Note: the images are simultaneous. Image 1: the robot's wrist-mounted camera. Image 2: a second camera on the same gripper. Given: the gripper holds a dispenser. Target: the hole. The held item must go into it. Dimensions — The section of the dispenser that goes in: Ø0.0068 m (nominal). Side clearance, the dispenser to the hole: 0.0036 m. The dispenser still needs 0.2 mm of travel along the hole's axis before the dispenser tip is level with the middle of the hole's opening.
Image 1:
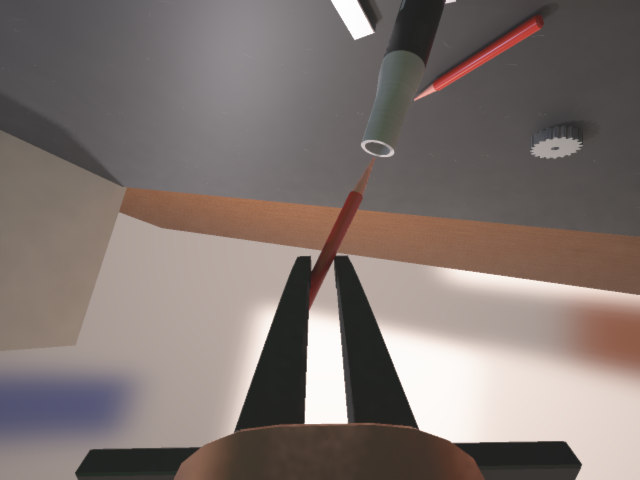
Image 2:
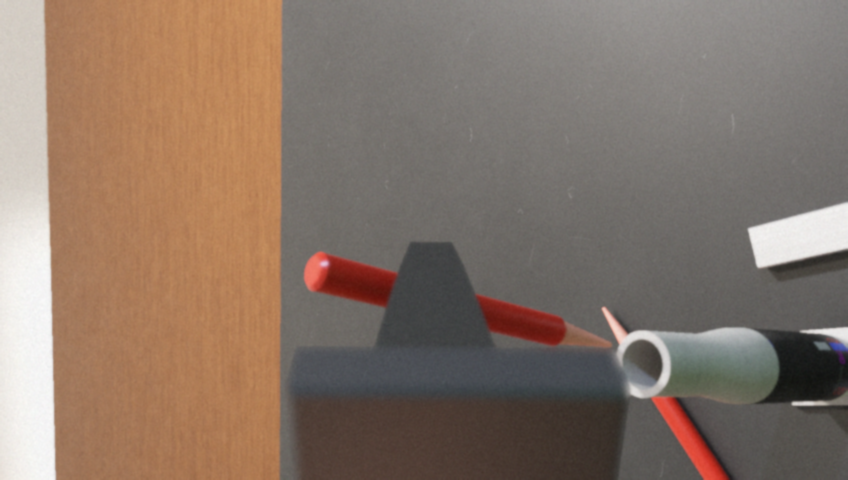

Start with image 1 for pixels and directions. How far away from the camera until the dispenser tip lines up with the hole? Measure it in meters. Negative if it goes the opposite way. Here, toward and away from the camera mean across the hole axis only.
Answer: -0.0122
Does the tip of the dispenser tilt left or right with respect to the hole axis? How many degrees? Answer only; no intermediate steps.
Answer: right, 7.8 degrees
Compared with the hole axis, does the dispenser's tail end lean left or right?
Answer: left
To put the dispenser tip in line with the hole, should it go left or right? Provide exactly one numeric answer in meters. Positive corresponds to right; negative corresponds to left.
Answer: 0.0002
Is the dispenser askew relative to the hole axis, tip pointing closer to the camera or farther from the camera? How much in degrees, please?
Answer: closer, 0.6 degrees
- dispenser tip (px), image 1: (374, 158)
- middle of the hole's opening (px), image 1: (377, 148)
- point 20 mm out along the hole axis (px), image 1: (366, 183)
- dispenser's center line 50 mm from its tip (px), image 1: (337, 235)
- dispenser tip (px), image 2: (609, 344)
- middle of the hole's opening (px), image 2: (641, 364)
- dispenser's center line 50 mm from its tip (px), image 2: (487, 314)
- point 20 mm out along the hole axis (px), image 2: (593, 363)
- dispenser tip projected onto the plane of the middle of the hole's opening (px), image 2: (610, 344)
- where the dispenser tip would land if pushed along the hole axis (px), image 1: (374, 157)
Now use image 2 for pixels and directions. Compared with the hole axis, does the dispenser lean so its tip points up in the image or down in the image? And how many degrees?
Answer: down, 7.4 degrees
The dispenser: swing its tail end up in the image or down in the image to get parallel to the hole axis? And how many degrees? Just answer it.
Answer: down, 7.4 degrees
